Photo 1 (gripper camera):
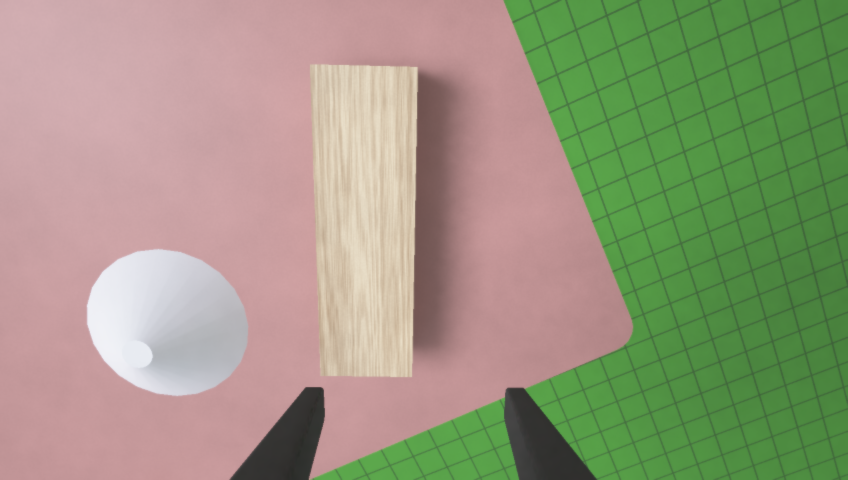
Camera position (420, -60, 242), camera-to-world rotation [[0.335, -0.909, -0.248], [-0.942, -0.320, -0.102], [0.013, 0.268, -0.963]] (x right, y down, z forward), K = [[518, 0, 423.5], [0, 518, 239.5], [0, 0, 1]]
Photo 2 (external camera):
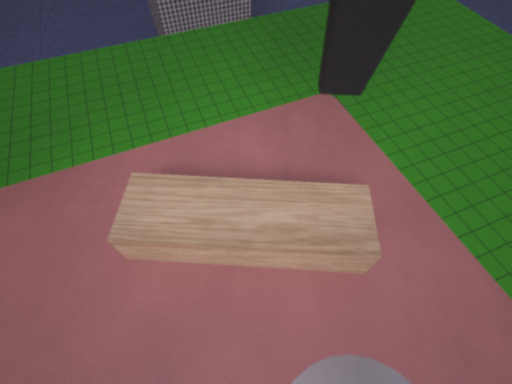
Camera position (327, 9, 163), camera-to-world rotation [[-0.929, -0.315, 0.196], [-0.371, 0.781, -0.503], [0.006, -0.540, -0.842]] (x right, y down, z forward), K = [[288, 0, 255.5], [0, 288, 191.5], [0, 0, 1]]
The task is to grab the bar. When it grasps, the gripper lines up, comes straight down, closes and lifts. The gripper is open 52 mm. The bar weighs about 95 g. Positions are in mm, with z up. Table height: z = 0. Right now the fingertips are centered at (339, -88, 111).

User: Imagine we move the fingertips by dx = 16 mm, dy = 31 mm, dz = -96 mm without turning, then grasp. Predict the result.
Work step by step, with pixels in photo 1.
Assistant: Open fingertips: (305, 232) and (420, 233)
Their height above the table: 15 mm
Way in: clear.
The fingers overlap it by 12 mm from their tips.
Width at the pads: 42 mm
Once gripped, the pads press on it head-on.
Weight: about 95 g
Center of mass: (368, 226), 3 mm horizontally from the middle of where it's gripped
The pads can hold that.
Answer: It's held firmly, and lifts cleanly.

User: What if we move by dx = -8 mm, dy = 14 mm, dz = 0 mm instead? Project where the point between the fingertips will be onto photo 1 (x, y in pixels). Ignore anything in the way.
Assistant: (360, 410)

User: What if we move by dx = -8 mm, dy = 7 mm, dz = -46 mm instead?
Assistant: (391, 346)
